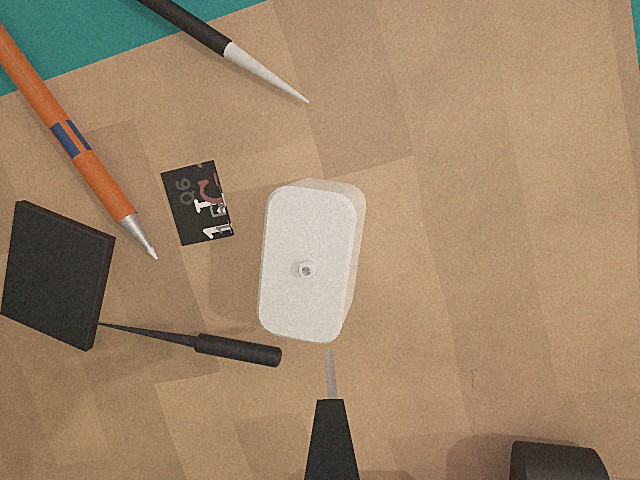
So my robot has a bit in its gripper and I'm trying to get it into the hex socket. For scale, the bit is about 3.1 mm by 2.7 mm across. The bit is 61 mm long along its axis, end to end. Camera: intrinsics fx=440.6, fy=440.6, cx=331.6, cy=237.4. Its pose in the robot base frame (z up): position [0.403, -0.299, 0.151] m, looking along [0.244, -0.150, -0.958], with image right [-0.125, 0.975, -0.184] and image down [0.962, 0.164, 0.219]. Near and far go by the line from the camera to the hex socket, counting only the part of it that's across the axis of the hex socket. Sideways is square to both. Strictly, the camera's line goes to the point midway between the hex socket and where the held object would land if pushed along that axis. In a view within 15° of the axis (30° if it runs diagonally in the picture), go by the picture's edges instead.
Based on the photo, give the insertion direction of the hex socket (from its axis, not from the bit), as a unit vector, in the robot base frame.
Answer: [0.00, 0.00, -1.00]
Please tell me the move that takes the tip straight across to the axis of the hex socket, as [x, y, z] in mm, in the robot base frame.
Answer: [-26.9, -11.7, 0.0]
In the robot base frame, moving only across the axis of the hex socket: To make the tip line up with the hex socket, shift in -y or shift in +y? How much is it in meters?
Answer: -y, 0.0117 m
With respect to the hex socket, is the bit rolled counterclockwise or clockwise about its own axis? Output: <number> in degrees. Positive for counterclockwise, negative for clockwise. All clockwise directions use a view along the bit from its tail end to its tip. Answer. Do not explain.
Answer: 9
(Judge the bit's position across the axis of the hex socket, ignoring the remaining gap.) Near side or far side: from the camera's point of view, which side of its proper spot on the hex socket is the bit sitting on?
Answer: Far side
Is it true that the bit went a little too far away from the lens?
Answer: Yes
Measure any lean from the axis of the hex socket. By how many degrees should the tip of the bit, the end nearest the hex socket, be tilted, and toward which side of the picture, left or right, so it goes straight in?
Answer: 10° to the right
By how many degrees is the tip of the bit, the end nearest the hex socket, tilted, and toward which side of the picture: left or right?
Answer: 10° to the left
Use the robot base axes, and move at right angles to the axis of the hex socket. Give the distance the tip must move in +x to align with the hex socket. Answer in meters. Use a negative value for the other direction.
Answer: -0.0269
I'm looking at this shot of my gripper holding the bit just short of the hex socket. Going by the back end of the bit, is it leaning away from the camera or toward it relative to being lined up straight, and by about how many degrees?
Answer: Toward the camera, 10°
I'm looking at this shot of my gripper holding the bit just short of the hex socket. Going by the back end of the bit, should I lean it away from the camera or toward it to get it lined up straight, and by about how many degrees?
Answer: Away from the camera, 10°
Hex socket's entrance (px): (306, 271)
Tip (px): (329, 353)
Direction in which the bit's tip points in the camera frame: [-0.04, -0.16, 0.99]
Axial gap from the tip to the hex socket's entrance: 0.0022 m
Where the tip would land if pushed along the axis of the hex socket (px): (330, 350)
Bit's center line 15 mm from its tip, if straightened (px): (319, 376)
